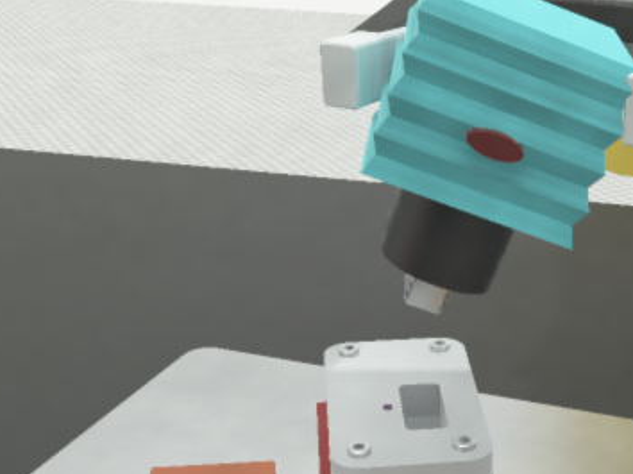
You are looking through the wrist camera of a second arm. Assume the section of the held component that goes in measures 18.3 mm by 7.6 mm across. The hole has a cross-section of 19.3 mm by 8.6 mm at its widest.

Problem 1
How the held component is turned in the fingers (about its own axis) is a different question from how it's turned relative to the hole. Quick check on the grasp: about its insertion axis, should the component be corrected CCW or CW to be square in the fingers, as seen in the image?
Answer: CW

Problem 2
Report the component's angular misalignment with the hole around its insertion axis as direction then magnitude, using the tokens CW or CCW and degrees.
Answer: CW 7

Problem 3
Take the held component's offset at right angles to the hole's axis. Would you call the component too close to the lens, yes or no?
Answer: Yes

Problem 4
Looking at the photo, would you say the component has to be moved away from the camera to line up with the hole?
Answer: Yes

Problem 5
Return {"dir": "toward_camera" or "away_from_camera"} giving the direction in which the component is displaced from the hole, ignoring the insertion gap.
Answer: {"dir": "toward_camera"}

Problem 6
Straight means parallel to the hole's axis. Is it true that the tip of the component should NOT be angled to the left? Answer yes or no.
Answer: yes

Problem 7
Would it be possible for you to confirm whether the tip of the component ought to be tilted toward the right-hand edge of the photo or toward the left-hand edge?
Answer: It ought to be tilted toward the right-hand edge.
